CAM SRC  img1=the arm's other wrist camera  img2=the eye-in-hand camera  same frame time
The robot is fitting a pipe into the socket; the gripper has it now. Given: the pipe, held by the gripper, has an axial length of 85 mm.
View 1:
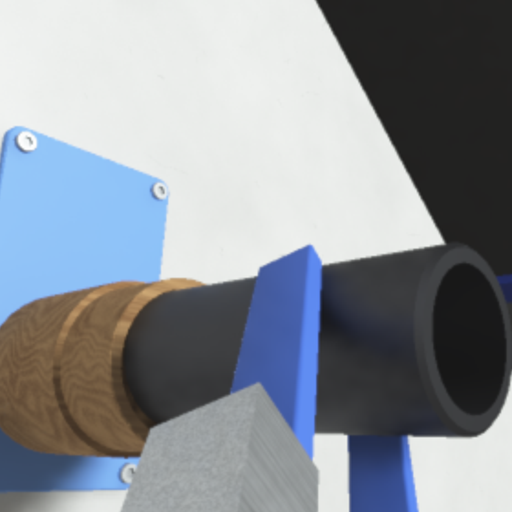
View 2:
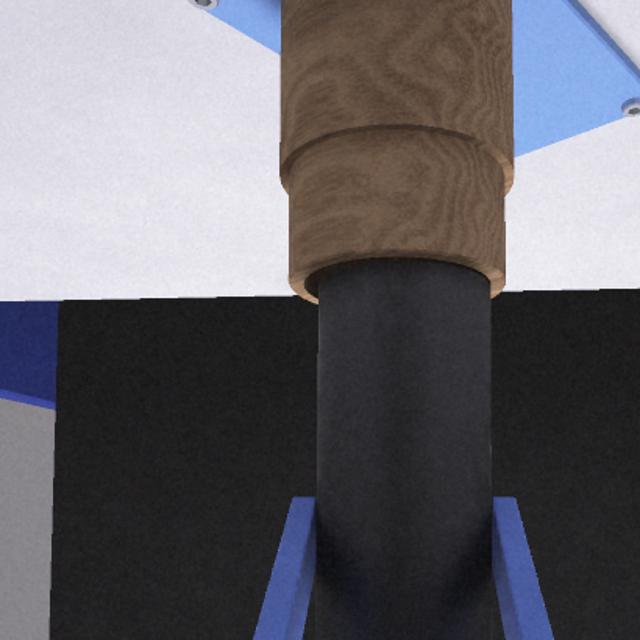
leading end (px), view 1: [184, 359]
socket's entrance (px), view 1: [187, 363]
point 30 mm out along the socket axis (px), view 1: [267, 358]
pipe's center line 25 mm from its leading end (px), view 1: [250, 354]
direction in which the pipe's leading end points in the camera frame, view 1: [-0.78, 0.12, 0.62]
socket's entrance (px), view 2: [397, 288]
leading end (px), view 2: [404, 289]
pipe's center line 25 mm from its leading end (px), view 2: [404, 404]
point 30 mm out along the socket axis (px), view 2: [397, 426]
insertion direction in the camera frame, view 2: [0.00, -1.00, 0.06]
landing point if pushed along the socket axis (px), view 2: [404, 288]
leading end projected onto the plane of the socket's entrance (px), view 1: [184, 359]
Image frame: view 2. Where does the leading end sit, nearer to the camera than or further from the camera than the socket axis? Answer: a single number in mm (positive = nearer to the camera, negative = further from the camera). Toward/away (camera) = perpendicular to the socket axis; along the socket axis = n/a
-0.2
